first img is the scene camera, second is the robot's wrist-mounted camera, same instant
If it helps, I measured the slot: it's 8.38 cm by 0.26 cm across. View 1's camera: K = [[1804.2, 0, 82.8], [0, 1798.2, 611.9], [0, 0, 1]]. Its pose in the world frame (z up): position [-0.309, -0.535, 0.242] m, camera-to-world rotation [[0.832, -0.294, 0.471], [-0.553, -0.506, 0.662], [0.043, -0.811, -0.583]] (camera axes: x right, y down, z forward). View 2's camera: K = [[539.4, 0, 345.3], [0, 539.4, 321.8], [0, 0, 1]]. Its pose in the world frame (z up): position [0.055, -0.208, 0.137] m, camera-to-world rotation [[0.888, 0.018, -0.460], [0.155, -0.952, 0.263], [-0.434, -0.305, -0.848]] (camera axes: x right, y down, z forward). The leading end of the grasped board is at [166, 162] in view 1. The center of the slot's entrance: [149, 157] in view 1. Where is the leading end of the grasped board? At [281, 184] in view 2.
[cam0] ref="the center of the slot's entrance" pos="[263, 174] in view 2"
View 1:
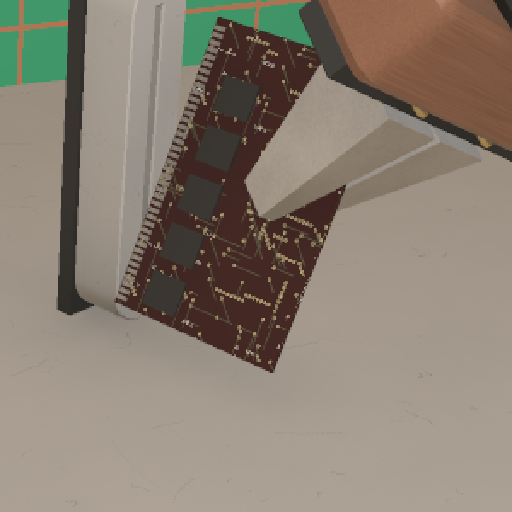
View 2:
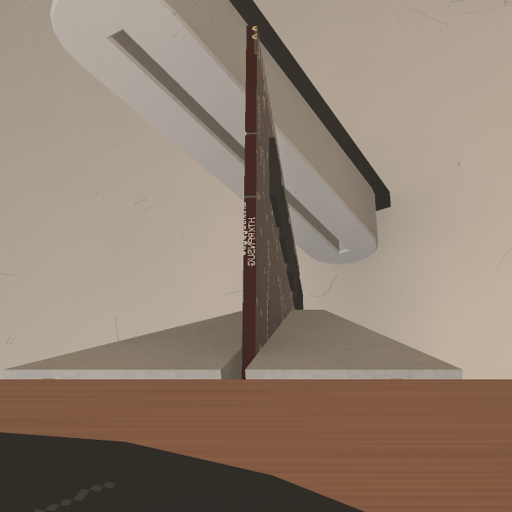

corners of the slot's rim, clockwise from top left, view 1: [156, 11], [163, 9], [143, 289], [137, 291]
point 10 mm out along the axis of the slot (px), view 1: [176, 167]
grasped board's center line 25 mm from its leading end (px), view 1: [235, 189]
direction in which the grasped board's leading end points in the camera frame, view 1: [-0.73, -0.43, 0.53]
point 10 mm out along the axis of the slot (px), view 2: [262, 212]
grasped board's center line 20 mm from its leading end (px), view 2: [282, 263]
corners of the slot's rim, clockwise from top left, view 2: [116, 43], [127, 37], [346, 249], [338, 251]
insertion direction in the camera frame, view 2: [-0.04, -0.93, 0.36]
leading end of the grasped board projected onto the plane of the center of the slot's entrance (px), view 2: [281, 173]
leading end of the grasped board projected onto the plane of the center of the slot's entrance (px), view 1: [158, 159]
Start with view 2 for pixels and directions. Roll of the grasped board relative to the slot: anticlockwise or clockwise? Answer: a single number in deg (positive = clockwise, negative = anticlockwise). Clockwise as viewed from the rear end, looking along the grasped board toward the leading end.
26
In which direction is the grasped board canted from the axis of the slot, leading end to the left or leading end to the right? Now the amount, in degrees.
1° left
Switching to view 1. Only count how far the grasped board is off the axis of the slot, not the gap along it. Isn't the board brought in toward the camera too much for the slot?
No
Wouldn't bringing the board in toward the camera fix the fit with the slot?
Yes
